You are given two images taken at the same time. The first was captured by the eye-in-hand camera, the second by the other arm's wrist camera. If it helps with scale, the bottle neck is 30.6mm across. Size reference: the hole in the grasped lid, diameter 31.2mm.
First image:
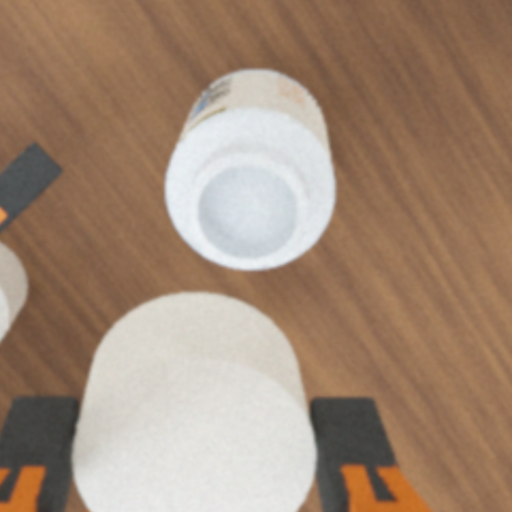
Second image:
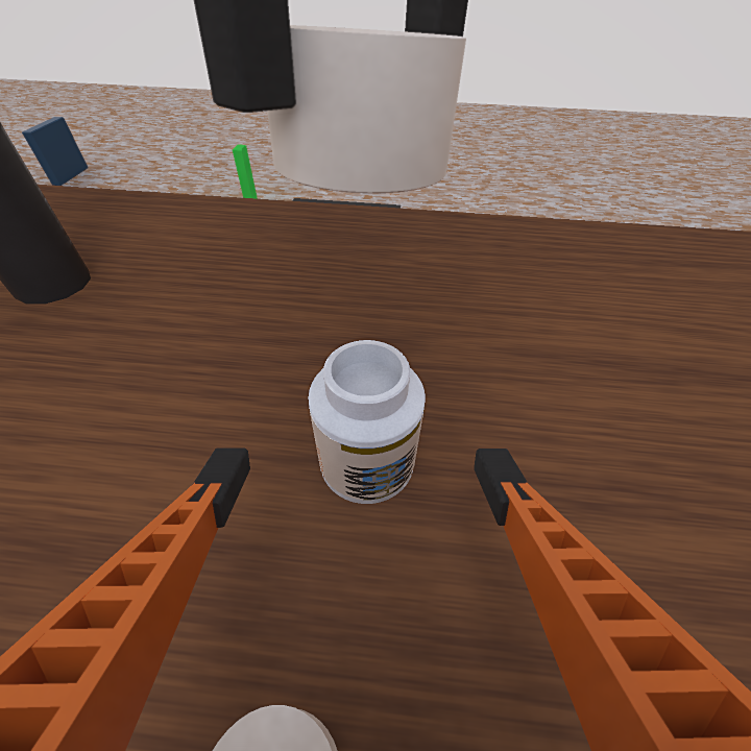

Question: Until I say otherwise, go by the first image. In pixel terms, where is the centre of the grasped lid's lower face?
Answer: [195, 386]
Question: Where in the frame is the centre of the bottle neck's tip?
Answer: [247, 213]
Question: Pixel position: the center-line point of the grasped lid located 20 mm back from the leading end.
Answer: [194, 458]
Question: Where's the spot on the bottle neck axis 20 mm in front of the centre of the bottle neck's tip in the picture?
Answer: [243, 247]
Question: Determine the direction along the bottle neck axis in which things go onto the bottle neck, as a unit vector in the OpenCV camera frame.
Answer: [0.06, -0.43, 0.90]
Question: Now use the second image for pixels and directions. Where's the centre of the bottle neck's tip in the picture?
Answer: [366, 368]
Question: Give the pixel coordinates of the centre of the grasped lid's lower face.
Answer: [361, 166]
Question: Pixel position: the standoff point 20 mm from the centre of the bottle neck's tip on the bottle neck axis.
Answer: [366, 324]
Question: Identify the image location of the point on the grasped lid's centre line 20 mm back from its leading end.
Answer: [363, 38]
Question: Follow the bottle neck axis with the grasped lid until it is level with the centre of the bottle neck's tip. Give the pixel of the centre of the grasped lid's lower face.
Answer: [364, 383]
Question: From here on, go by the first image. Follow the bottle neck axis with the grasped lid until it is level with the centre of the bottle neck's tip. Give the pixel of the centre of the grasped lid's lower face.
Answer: [223, 228]
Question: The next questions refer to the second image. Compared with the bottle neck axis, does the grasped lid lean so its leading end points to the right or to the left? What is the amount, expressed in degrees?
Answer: left, 2°
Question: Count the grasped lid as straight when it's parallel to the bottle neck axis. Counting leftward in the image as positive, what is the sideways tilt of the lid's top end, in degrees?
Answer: -2°
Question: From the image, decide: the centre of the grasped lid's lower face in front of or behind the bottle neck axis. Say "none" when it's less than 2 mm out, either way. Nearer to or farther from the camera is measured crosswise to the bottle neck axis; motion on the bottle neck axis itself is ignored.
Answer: in front
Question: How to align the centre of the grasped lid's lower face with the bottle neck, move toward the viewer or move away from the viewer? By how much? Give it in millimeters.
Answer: away, 7.1 mm
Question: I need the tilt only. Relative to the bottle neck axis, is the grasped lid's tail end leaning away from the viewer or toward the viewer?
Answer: away
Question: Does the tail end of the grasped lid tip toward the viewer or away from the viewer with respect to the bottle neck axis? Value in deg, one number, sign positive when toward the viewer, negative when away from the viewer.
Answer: -6
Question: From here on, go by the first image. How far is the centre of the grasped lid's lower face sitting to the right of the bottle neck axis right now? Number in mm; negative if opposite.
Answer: -5.4
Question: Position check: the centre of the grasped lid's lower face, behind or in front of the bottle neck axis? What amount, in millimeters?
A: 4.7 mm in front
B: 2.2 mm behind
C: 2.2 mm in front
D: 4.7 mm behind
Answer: D
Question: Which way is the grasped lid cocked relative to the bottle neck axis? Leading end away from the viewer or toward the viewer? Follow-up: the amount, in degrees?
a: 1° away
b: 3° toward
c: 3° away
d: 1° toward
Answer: c
